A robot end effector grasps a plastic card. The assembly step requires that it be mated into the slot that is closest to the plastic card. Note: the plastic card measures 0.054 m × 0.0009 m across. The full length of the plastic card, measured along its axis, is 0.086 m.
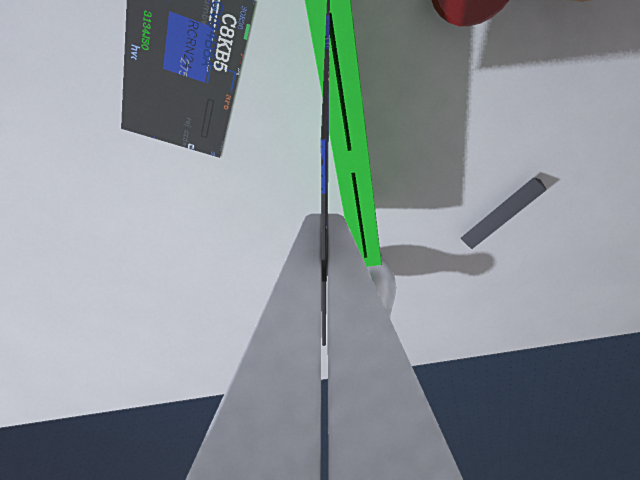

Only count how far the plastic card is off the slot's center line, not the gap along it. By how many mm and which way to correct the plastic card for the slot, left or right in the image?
5 mm right
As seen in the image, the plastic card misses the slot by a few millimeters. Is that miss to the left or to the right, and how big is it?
To the left, 5 mm
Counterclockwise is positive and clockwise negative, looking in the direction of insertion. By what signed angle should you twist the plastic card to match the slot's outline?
+10°
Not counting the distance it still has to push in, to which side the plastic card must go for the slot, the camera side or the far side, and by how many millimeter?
To the far side, 8 mm.
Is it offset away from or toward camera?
Toward
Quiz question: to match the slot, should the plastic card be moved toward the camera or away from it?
Away from it
